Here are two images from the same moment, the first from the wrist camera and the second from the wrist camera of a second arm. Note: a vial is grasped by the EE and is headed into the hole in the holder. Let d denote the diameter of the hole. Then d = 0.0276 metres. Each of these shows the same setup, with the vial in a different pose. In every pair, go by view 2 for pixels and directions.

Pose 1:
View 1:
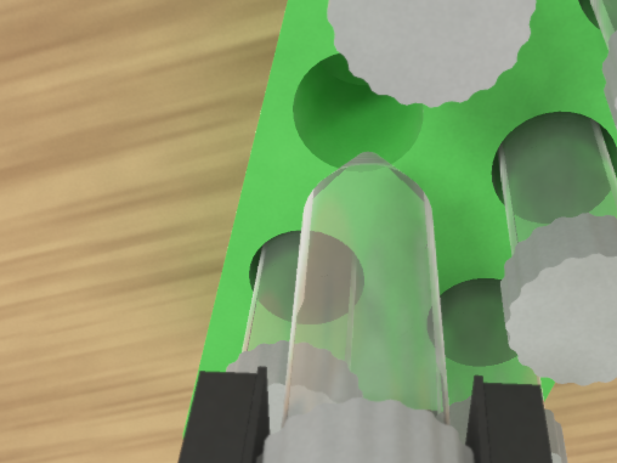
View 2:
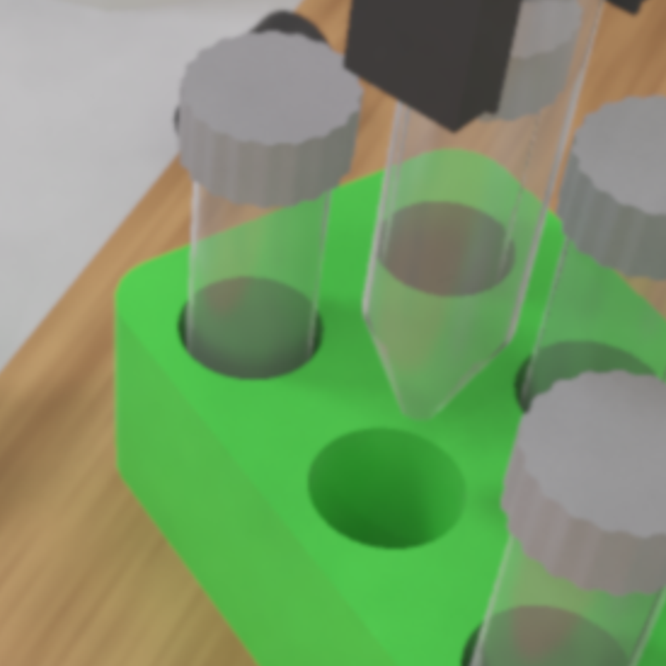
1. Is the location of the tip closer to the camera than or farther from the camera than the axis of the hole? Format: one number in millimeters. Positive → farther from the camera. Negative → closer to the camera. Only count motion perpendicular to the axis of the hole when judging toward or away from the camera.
2
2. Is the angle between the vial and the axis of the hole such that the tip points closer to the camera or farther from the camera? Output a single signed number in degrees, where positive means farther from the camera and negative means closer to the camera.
-1
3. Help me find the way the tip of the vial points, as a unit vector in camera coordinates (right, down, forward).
[-0.01, 0.62, 0.78]
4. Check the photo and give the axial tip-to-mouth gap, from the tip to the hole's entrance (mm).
19

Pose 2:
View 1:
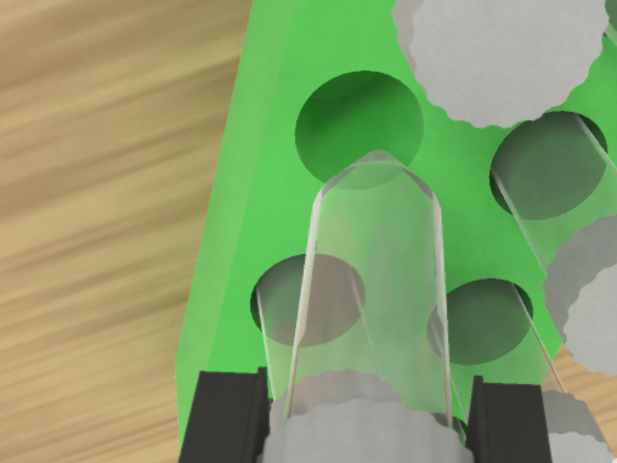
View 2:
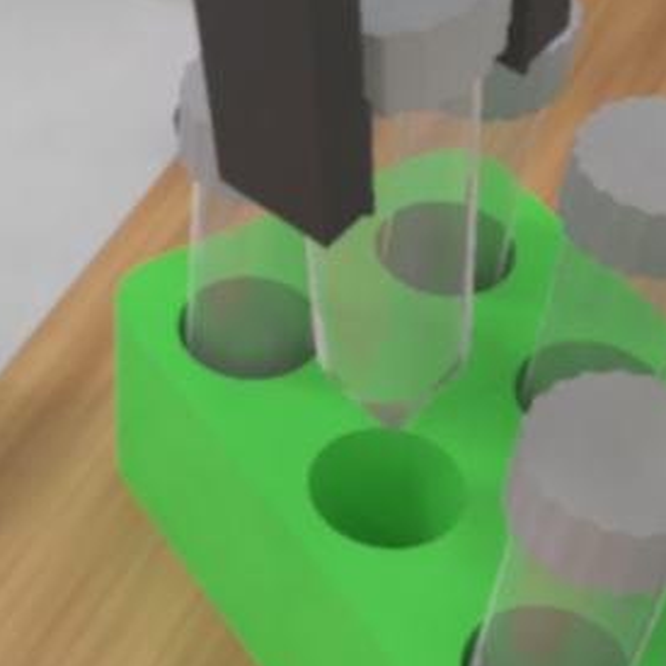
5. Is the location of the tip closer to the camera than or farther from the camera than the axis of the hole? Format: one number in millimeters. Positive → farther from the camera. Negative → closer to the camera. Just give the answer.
2
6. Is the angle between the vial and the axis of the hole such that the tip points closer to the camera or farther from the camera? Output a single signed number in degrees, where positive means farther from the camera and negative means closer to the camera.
10
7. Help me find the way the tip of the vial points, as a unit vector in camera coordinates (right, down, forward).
[0.16, 0.48, 0.86]
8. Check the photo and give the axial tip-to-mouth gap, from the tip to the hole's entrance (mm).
16

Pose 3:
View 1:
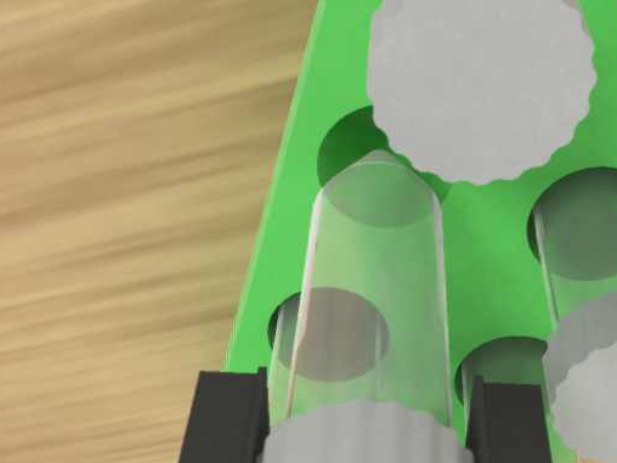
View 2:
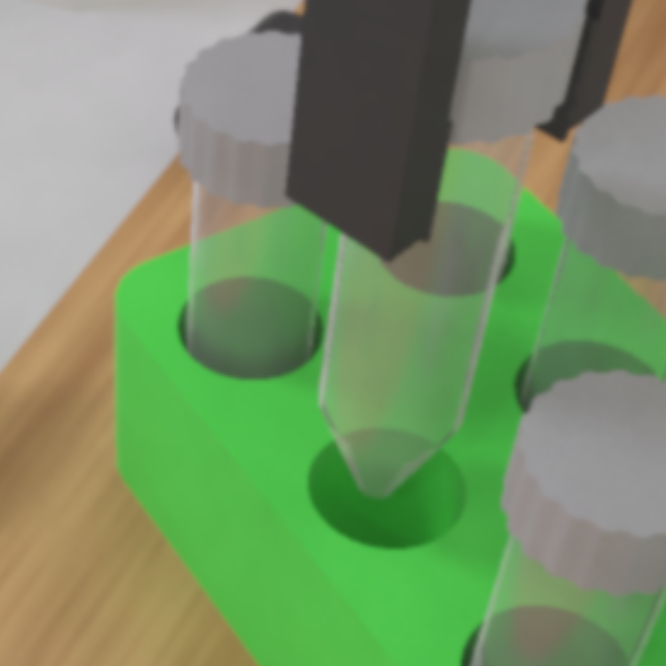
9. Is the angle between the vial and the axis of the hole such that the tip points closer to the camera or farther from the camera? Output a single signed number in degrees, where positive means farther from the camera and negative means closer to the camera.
0
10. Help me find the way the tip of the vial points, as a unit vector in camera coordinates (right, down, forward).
[0.01, 0.60, 0.80]
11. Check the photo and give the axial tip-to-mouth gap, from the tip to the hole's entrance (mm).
1

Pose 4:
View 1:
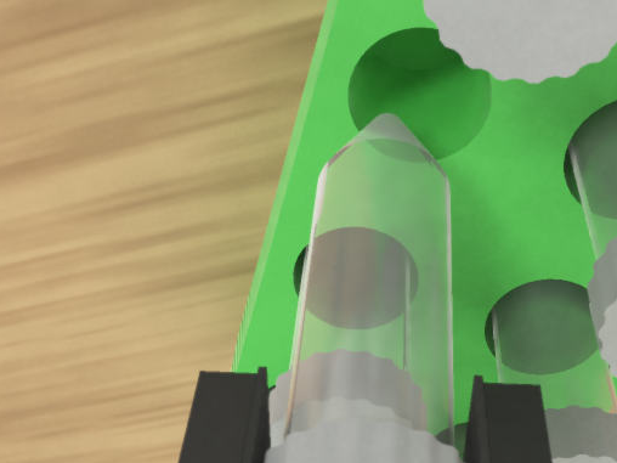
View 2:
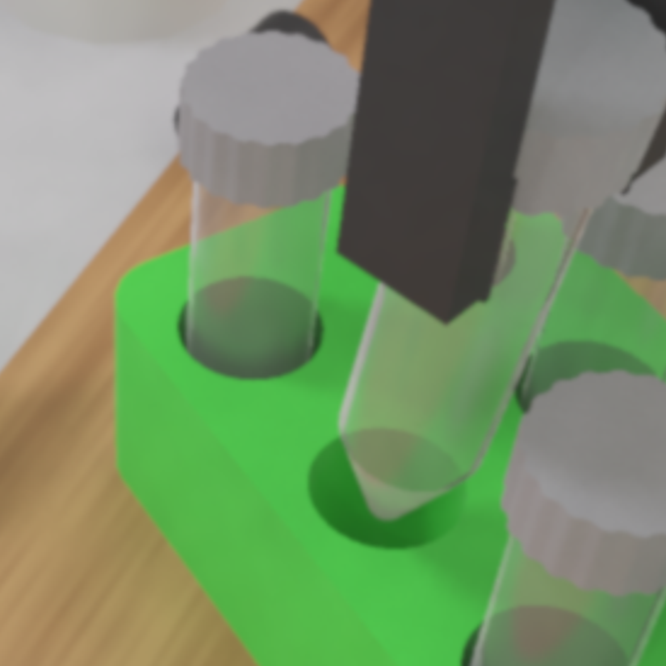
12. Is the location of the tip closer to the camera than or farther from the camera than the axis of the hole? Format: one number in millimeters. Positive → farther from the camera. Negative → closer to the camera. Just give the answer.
-7
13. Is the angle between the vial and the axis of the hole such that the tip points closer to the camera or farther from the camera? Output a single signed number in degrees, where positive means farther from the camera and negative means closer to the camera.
4
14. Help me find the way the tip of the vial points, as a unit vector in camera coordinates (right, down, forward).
[-0.06, 0.53, 0.85]
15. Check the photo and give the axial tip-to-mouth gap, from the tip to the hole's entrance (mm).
4
